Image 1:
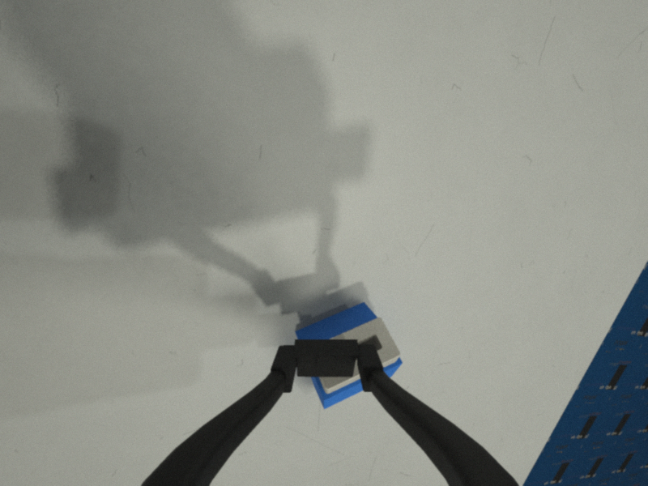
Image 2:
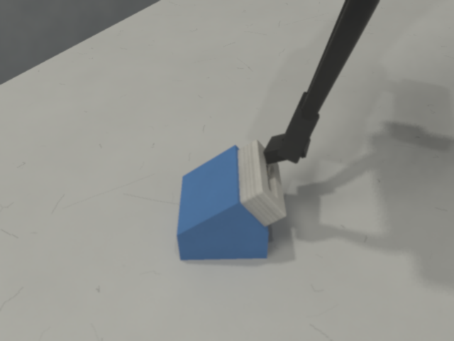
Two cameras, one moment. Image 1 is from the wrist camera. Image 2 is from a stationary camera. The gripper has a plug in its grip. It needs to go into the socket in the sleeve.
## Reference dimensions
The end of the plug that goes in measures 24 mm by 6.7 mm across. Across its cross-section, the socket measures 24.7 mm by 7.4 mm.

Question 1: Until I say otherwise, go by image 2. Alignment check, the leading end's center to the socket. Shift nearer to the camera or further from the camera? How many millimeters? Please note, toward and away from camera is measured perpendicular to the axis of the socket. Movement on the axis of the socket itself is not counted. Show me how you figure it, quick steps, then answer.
Image 2: leading end at [269, 150], socket at [271, 175]
Image 1: leading end at [325, 369], socket at [354, 351]
Let g be the gap along the axis, d the offset away from image 2's camera, and s the offset downward in image 2
s ≈ -11.0 mm
In image 2 it looks 5.1 mm out along the axis: 0.95 g + 0.3 d + 0.01 s = 5.1
In image 1 it looks -10.2 mm across the axis (right is positive): -0.99 d - 0.1 s = -10.2
Solving: g = 1.9 mm, d = 11.4 mm
Answer: nearer, 11.4 mm
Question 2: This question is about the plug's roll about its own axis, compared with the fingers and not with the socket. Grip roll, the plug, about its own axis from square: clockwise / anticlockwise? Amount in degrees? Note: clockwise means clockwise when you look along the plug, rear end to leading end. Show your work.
Across its leading end, its midline runs from [267, 143] to [271, 156]
Square in the fingers, that would run from [267, 143] to [271, 156]
So it's rolled about 0°
Answer: 0°
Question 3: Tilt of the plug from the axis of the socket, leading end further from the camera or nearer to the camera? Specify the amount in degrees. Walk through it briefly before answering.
Leading end at [269, 150]
10 mm back along its center line: [289, 145]
If it were straight, that would be at [287, 139]
The difference has a component of 0.2 px further from the camera
At about 0.51 px/mm, that's 0.2 / 0.51 = 0.4 mm
Its rear end leans asin(0.4 / 10) = 2° that way, so its leading end points nearer to the camera
Answer: nearer, 2°
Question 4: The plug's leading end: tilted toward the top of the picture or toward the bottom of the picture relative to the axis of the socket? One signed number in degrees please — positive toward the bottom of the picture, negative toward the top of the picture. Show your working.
Leading end at [269, 150]
10 mm back along its center line: [289, 145]
If it were straight, that would be at [287, 139]
The difference has a component of 5.9 px toward the bottom of the picture
At about 2.12 px/mm, that's 5.9 / 2.12 = 2.8 mm
Its rear end leans asin(2.8 / 10) = 16° that way, so its leading end points toward the top of the picture
Answer: -16
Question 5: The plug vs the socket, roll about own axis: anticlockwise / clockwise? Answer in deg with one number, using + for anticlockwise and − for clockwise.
-23
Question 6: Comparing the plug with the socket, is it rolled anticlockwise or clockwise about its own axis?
clockwise
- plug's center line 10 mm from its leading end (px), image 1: [325, 357]
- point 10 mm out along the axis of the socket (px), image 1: [356, 345]
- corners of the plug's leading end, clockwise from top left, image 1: [297, 362], [352, 362], [353, 377], [297, 377]
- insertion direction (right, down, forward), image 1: [0.00, 0.52, 0.86]
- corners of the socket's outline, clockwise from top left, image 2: [264, 154], [273, 163], [278, 199], [268, 189]
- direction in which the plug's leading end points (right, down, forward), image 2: [-0.91, 0.20, 0.35]
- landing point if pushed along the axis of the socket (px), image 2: [265, 151]
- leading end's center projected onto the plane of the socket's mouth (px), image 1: [325, 370]
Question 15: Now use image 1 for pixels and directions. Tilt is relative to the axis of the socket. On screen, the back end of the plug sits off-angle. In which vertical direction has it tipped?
Up
